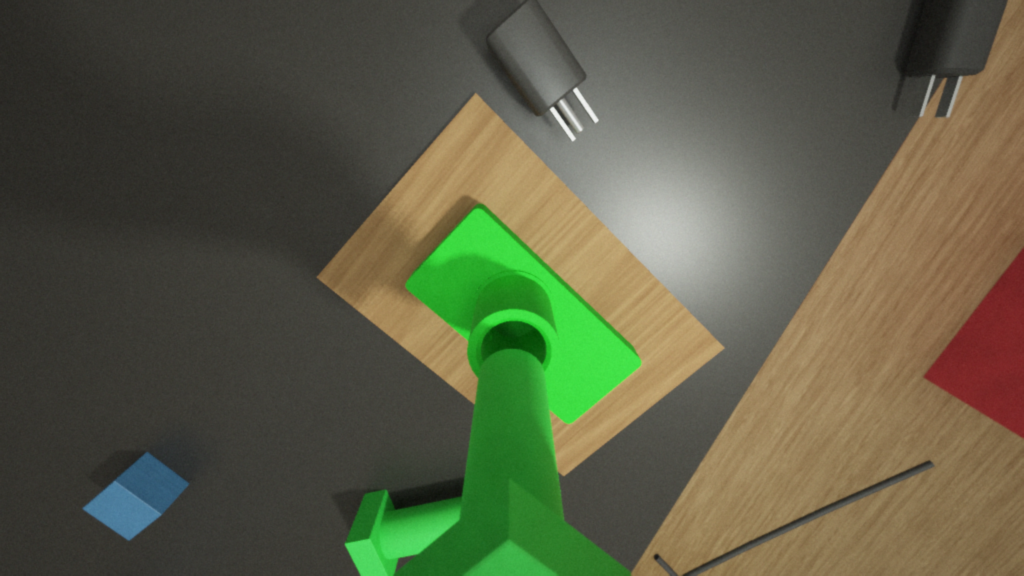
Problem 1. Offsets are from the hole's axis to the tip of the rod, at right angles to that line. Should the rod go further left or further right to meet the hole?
right
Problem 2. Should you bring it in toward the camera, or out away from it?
In toward the camera
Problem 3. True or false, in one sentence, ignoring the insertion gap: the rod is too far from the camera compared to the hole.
True, it is too far from the camera.
